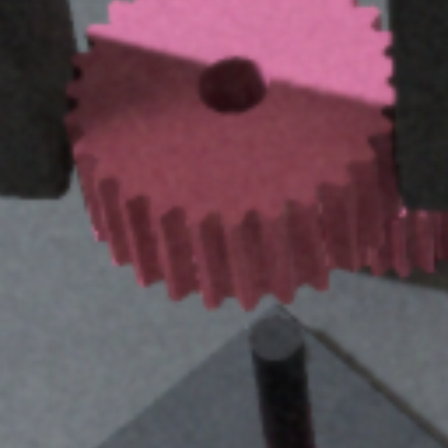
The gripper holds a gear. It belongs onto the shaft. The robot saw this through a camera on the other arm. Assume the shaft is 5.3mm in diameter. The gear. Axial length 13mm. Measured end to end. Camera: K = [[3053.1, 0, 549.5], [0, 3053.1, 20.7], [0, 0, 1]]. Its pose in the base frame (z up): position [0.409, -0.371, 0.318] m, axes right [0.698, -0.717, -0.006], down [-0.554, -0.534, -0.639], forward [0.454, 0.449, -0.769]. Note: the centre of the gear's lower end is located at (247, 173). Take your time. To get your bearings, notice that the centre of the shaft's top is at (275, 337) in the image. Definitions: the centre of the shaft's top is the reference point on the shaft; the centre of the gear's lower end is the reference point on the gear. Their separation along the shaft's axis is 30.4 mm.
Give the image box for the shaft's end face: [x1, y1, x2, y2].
[249, 315, 302, 360]

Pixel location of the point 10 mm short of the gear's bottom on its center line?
(237, 107)

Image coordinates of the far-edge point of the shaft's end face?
(272, 316)

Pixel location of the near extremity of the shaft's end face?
(278, 359)

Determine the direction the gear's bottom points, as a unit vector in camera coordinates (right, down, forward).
[0.02, 0.62, 0.78]

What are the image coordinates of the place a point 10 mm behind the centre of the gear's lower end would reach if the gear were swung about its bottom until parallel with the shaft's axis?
(238, 105)

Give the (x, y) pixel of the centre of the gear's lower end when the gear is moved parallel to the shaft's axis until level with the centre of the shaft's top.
(273, 357)

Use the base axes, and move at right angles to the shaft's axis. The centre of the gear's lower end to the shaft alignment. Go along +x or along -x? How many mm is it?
1.8 mm +x

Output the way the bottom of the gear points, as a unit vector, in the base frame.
[0.02, 0.01, -1.00]

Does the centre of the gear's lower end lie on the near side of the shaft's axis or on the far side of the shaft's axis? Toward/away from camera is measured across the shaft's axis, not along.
Near side

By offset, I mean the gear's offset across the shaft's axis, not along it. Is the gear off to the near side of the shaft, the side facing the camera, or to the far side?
near

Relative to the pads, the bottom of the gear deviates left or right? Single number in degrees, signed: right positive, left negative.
+1

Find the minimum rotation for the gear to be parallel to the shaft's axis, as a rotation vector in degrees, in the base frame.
[0, 1, 0]

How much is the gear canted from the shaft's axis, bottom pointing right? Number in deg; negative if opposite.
+1

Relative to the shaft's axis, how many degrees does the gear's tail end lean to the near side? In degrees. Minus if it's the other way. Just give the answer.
+1

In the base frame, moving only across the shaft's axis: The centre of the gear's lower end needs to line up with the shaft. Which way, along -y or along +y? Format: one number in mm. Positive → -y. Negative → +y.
-1.5

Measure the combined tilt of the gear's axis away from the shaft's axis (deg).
1

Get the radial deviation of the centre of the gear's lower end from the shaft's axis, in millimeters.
2.3
